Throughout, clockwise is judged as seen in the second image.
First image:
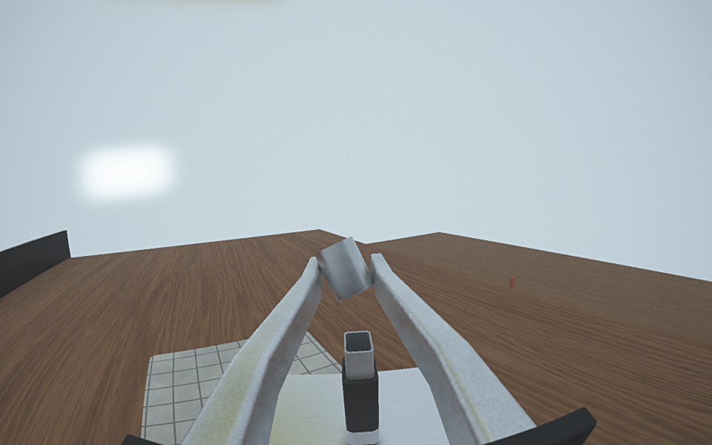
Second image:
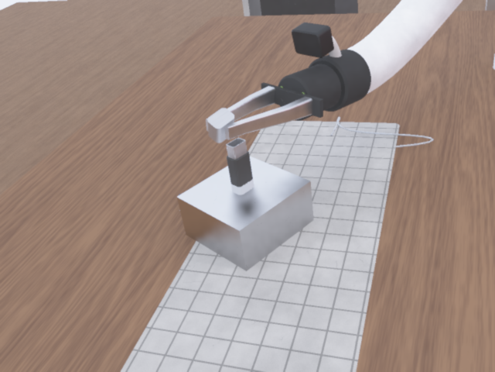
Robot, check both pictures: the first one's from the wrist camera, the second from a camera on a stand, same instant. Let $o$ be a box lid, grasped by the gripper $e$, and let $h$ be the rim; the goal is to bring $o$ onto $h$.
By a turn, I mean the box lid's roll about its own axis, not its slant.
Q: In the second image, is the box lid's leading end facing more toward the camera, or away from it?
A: away

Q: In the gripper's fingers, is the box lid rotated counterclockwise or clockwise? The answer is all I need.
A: clockwise
